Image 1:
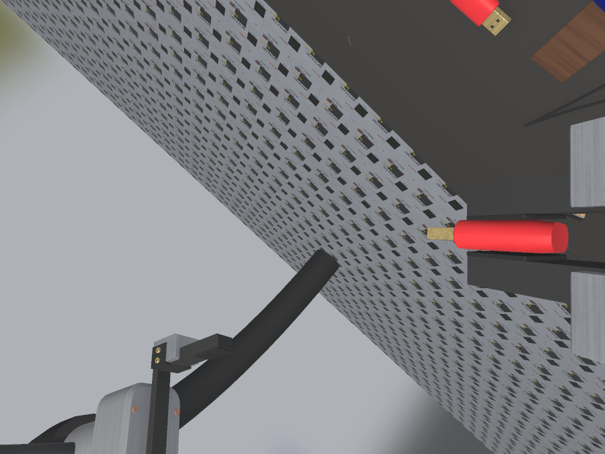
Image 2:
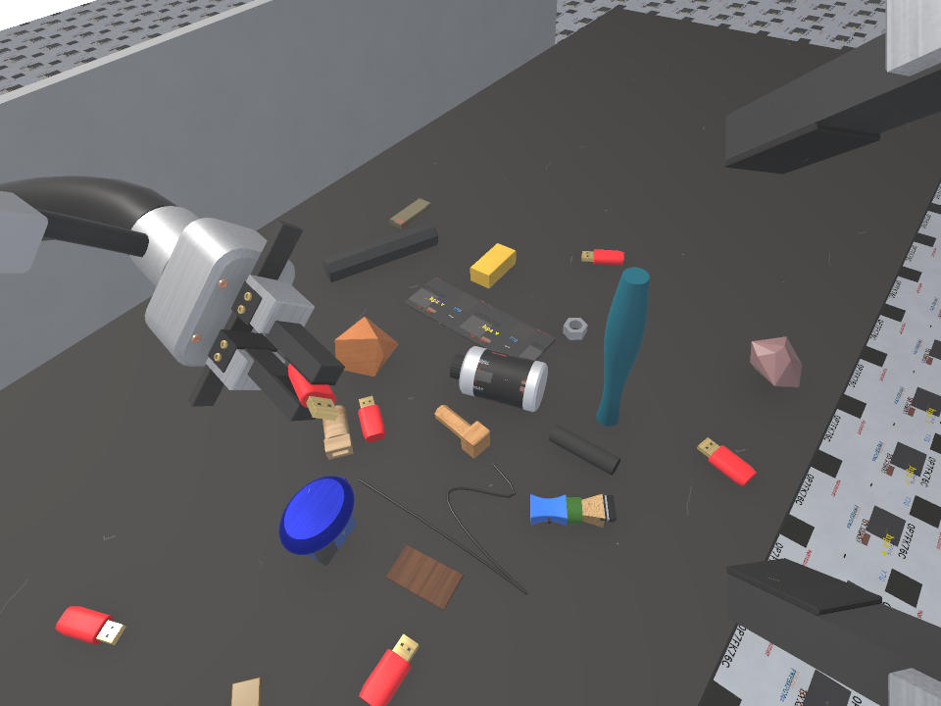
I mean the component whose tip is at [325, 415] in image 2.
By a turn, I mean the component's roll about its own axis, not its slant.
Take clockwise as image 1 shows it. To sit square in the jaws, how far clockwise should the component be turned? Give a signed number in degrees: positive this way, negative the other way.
-4.9
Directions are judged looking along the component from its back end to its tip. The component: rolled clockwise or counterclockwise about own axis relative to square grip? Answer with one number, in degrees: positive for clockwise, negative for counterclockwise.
4.9
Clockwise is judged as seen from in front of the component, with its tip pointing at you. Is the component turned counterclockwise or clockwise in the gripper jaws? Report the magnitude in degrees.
counterclockwise, 4.9°
